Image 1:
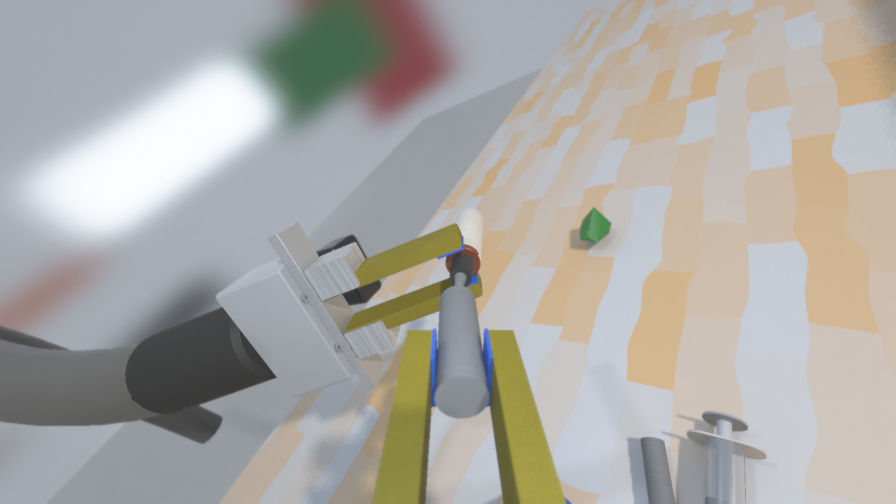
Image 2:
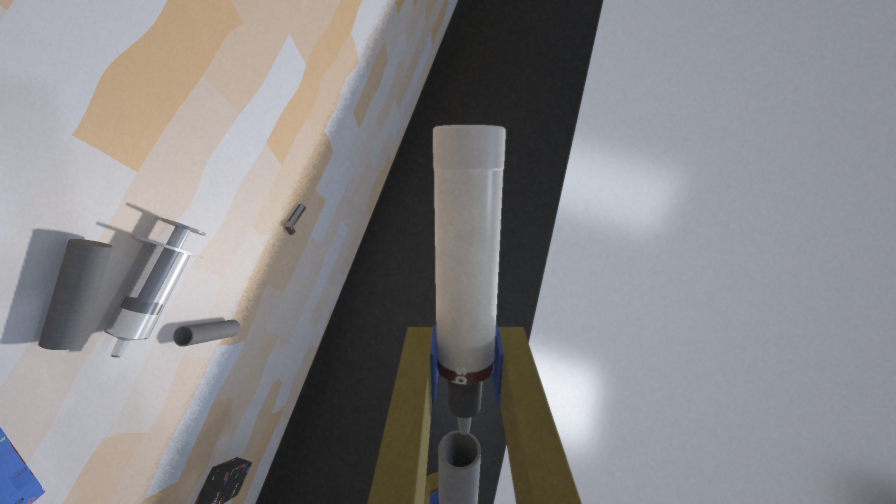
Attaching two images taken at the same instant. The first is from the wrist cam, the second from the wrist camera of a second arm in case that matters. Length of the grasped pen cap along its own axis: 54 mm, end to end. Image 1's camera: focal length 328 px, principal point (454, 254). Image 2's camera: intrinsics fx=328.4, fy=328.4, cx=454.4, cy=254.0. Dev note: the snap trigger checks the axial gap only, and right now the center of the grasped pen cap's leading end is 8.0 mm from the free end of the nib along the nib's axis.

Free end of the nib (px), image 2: (464, 430)
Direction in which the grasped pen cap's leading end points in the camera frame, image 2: [0.01, -0.91, -0.40]
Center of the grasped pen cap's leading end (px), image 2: (459, 448)
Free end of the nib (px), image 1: (458, 288)
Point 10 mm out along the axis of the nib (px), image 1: (456, 300)
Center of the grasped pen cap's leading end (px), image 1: (457, 301)
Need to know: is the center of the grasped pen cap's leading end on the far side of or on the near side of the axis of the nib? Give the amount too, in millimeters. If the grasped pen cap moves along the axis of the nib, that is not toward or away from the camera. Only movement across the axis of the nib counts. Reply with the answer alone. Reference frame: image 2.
0.3 mm to the near side
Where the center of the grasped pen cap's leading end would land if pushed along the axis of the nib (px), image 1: (459, 291)
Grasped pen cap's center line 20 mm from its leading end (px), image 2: (458, 484)
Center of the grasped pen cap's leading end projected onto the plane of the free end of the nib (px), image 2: (459, 431)
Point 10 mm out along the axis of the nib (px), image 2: (463, 452)
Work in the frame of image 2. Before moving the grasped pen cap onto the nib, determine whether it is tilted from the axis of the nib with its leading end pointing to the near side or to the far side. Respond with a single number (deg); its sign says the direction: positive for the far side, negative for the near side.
-7
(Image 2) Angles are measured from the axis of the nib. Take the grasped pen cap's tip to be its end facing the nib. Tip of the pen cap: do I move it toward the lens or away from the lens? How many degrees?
Away from the lens, 7°
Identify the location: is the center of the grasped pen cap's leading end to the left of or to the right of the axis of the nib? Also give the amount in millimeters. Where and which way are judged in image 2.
1.5 mm left
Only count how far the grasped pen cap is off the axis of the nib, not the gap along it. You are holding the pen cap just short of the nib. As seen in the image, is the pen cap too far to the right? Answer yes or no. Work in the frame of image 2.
No
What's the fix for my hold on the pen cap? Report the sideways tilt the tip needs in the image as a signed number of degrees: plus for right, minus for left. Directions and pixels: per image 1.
6°
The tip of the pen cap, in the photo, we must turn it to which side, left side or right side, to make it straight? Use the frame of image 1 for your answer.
right
